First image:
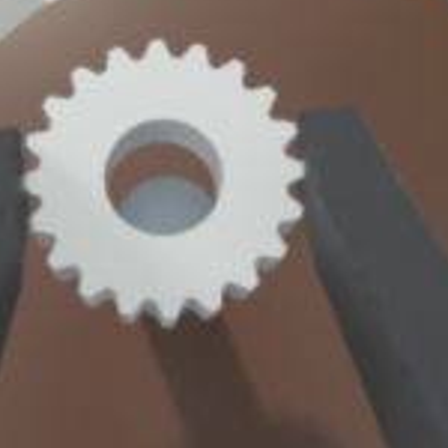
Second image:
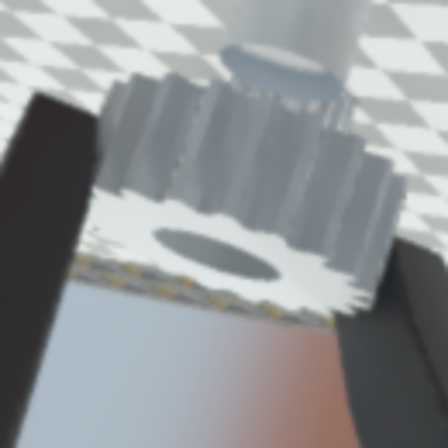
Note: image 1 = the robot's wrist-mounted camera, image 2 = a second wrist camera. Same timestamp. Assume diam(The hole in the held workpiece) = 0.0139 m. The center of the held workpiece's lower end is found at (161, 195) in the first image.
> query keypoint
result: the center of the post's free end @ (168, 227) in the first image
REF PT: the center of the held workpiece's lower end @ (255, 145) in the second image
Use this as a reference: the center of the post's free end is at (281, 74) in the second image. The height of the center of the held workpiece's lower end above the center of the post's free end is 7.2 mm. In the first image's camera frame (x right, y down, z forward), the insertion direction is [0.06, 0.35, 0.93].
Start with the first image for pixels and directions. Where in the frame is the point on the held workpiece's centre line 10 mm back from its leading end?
(163, 180)
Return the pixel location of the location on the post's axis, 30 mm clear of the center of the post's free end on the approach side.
(169, 186)
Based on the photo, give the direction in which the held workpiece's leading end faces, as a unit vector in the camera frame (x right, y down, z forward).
[0.04, 0.36, 0.93]
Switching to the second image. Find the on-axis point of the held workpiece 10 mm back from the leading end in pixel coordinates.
(224, 233)
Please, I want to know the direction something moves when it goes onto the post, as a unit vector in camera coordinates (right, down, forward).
[0.32, -0.87, 0.37]
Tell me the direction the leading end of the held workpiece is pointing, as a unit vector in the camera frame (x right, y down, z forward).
[0.34, -0.86, 0.37]
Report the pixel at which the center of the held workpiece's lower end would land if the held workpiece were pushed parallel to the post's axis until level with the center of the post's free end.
(275, 83)
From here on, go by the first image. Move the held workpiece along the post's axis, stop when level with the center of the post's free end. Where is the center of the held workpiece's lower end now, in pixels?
(161, 205)
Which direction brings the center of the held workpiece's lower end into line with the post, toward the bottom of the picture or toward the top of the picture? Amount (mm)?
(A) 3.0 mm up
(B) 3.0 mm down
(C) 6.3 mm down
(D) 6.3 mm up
B
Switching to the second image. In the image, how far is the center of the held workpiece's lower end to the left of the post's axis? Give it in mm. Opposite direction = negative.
0.2
